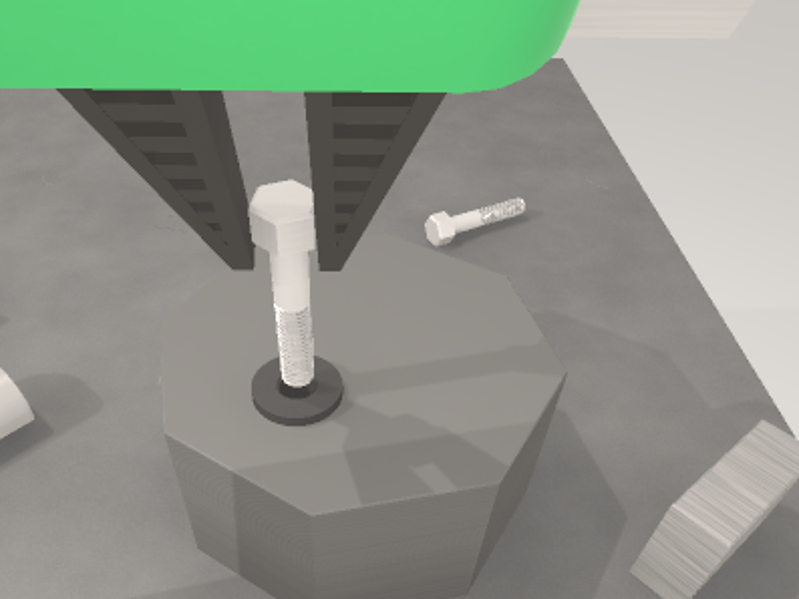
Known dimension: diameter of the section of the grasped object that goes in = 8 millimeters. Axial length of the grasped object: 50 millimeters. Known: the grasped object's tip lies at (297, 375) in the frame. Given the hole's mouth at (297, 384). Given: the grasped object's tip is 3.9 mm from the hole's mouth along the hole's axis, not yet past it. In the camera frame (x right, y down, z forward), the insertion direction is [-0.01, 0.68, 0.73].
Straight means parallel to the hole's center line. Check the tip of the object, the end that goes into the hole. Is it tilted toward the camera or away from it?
Away from it
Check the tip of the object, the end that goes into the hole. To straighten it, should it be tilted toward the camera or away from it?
Toward the camera
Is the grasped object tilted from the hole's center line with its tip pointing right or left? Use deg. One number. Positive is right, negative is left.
0.5
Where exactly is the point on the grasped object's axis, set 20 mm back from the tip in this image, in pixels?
(293, 315)
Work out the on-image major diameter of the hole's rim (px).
35
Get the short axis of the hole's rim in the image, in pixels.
25
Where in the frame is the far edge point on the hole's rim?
(296, 372)
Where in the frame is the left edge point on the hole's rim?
(279, 385)
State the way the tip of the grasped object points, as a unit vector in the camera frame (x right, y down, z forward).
[-0.01, 0.62, 0.79]
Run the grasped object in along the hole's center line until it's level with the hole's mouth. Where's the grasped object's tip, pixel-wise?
(298, 386)
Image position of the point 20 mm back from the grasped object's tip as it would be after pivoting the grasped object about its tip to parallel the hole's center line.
(293, 310)
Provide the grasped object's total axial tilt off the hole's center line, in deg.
4.6
